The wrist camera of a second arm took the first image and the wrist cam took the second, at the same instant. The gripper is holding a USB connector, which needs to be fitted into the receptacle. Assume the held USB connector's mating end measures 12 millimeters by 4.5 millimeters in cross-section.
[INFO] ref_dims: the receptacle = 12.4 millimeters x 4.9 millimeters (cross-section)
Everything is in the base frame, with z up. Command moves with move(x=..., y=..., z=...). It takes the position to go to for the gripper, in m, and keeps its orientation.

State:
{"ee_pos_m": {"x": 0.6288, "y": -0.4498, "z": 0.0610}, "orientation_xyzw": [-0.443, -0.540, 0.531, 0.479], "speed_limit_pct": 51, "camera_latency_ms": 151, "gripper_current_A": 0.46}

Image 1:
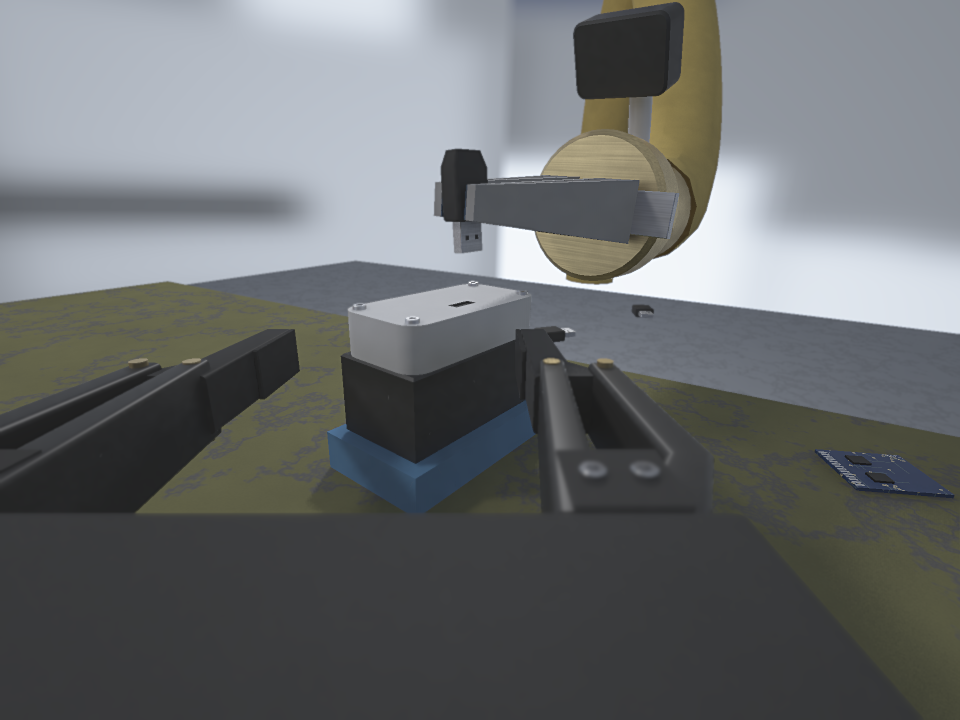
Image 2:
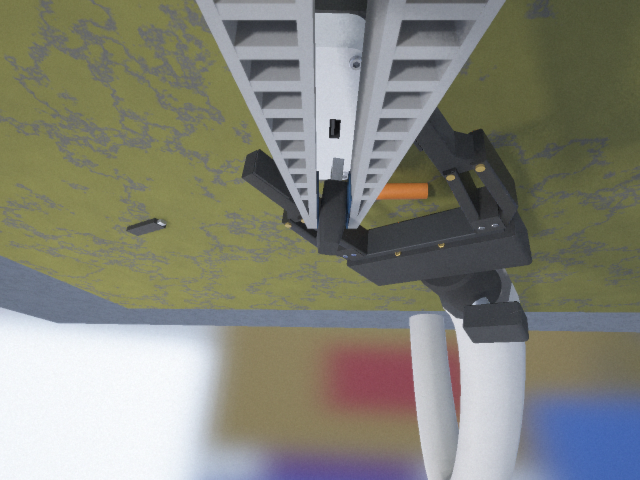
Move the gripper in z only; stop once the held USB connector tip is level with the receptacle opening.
move(x=0.6288, y=-0.4498, z=0.0398)
